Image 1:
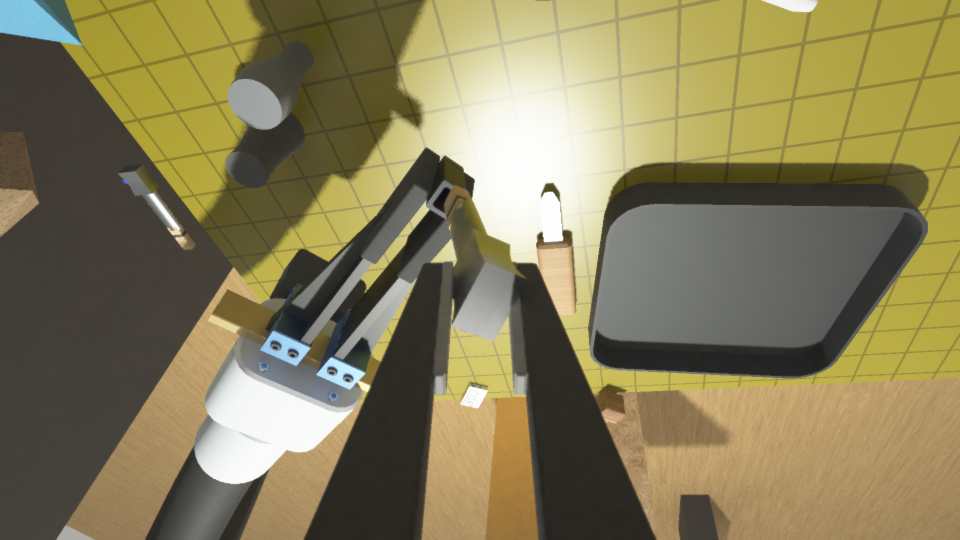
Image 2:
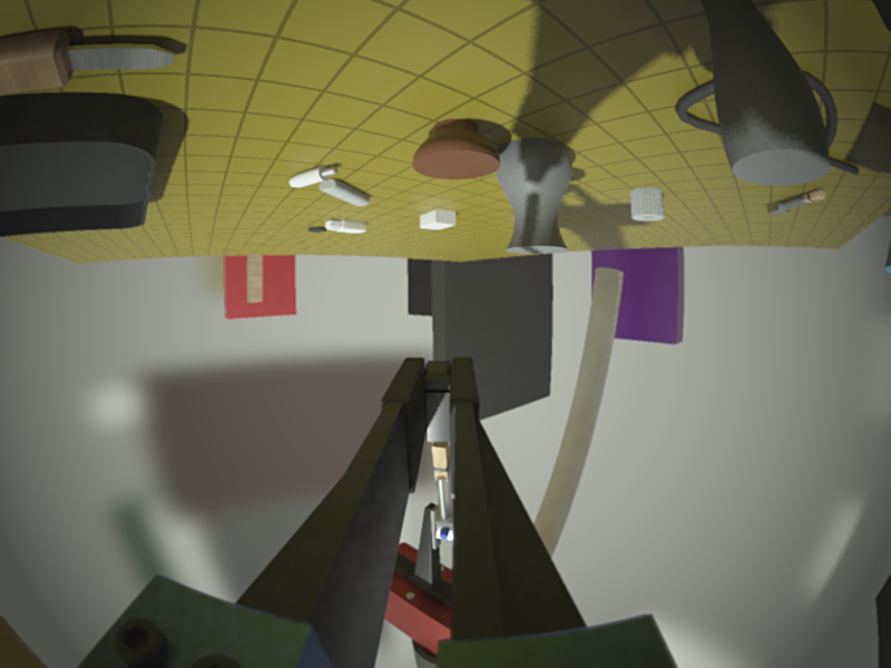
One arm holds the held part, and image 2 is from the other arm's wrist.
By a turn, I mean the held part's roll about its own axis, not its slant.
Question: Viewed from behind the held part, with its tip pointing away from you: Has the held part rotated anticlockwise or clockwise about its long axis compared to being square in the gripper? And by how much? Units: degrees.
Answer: clockwise, 26.7°

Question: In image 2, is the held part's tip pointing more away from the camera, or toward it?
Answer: toward
